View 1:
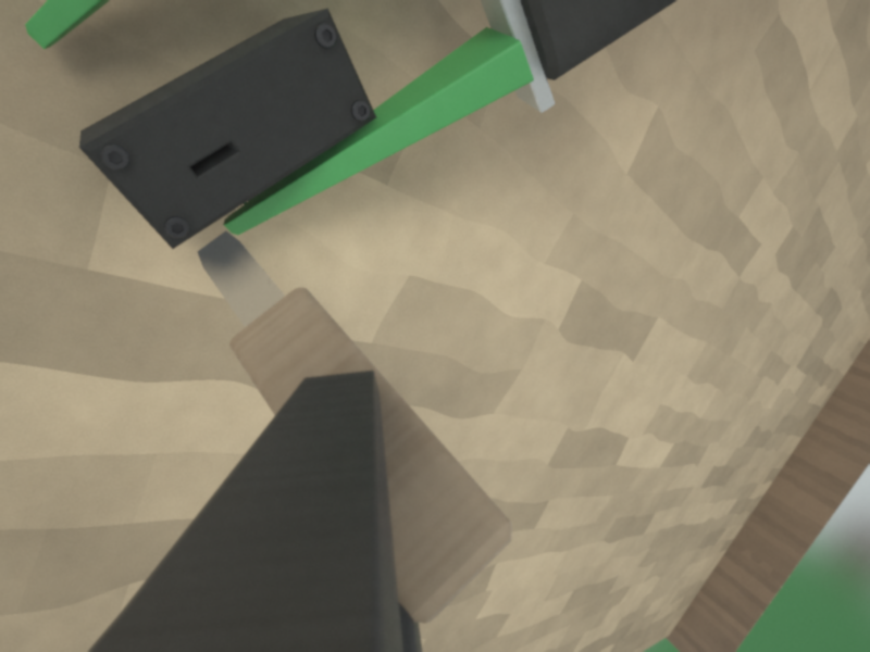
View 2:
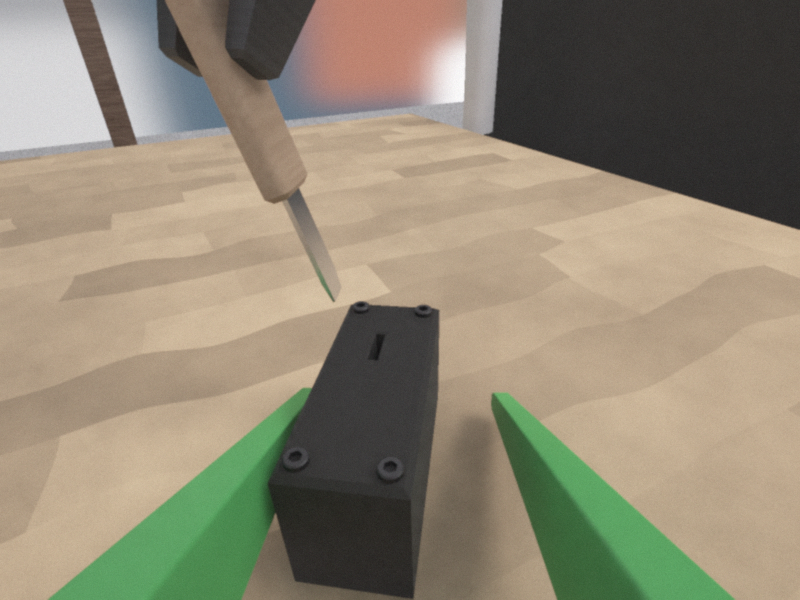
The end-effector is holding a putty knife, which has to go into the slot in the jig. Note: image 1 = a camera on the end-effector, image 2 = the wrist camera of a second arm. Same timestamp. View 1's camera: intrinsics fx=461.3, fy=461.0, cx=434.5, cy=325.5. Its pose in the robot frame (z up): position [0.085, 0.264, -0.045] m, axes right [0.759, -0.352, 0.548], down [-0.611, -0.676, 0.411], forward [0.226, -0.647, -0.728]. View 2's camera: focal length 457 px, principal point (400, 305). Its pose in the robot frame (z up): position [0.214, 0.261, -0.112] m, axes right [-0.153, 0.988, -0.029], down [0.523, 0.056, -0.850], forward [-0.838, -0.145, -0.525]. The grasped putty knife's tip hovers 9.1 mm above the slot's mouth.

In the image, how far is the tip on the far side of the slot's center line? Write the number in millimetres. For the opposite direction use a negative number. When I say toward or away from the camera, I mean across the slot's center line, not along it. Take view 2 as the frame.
19.7

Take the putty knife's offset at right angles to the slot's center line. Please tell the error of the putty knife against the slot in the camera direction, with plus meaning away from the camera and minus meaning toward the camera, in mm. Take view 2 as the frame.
+19.7 mm

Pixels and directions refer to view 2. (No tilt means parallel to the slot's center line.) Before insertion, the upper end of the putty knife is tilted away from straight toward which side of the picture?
Left

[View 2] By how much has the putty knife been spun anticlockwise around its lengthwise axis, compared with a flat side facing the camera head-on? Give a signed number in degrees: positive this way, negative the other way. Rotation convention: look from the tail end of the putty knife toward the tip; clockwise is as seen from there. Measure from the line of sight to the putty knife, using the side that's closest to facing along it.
-23

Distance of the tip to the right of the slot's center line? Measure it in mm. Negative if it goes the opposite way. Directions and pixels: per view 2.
-11.5

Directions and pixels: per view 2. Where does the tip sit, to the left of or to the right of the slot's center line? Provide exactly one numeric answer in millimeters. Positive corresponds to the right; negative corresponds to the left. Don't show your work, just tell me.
-11.5

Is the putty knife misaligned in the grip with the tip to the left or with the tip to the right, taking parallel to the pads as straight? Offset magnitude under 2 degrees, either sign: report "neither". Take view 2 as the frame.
right

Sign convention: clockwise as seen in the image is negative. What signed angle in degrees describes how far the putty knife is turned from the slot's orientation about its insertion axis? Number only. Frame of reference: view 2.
4

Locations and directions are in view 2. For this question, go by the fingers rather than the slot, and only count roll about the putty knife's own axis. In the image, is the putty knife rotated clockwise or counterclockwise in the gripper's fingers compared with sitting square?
counterclockwise

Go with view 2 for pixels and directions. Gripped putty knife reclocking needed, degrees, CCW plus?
-22°

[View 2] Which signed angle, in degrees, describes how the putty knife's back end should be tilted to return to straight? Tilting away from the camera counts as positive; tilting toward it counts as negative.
-5°
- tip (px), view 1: (212, 241)
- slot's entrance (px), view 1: (214, 159)
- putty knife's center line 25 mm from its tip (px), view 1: (248, 288)
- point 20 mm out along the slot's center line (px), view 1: (229, 170)
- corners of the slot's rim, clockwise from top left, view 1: (189, 167), (231, 141), (238, 152), (197, 177)
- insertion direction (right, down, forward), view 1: [-0.55, -0.41, 0.73]
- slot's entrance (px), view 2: (376, 345)
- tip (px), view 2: (337, 294)
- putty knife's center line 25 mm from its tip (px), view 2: (307, 230)
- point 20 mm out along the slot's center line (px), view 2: (372, 292)
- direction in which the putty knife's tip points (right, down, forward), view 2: [0.33, 0.83, 0.45]
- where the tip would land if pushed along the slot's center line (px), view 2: (340, 316)
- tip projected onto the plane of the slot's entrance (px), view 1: (206, 233)
